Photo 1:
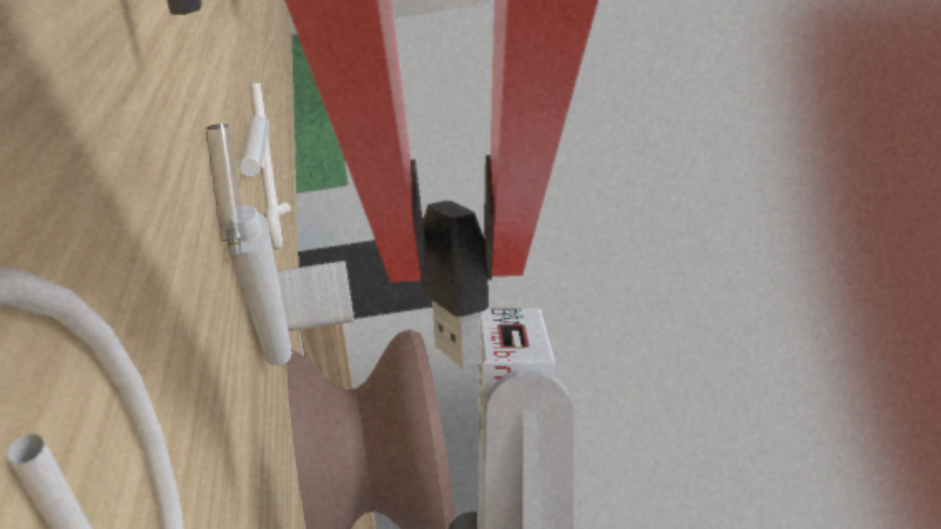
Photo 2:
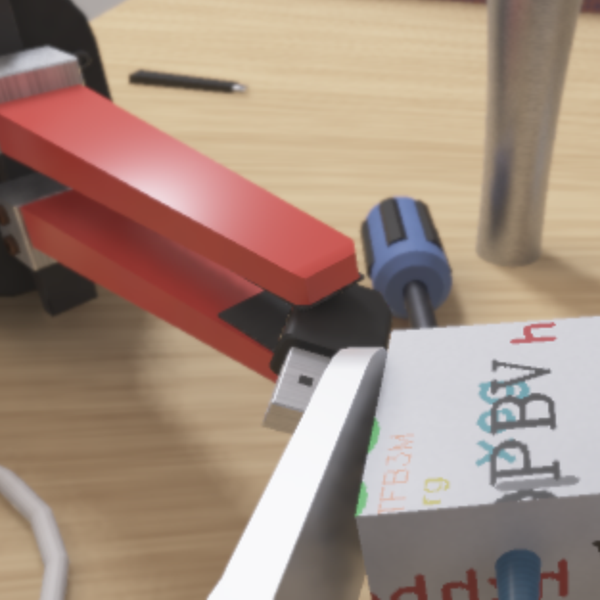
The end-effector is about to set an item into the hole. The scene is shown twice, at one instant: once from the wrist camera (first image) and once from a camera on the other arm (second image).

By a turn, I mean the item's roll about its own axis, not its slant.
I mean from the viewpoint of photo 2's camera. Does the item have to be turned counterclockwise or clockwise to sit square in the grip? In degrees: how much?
Counterclockwise, 28°
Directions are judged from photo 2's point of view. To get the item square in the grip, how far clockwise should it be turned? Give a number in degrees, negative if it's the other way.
-28
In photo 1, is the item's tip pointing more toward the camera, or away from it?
Away
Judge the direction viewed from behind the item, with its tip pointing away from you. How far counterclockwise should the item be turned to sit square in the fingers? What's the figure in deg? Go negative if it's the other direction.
-28
